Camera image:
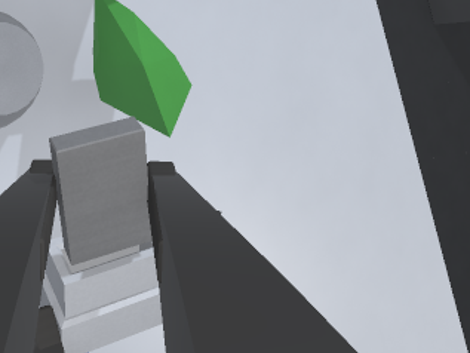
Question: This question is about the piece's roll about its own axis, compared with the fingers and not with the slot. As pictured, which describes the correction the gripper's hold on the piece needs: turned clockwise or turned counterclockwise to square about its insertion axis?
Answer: It needs to be turned clockwise.
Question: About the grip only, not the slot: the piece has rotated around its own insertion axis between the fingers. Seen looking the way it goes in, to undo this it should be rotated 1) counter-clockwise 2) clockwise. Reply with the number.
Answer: 2
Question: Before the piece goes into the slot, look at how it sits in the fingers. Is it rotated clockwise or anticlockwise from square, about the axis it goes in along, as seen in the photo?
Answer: It's rotated anticlockwise from square.
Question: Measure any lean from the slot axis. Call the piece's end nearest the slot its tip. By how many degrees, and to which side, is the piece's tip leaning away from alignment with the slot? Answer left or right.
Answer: 6 degrees, right
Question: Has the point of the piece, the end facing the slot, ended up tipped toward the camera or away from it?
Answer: Toward the camera
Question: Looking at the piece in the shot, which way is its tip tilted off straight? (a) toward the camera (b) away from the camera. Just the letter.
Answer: a
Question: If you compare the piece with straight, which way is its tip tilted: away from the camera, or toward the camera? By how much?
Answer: Toward the camera, 5 degrees
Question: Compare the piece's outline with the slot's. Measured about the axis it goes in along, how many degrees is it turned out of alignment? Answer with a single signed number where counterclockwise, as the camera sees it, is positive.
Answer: -4 degrees
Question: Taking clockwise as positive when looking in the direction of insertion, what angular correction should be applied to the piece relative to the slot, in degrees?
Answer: -4°
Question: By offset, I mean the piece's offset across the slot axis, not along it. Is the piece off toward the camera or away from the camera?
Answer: toward the camera
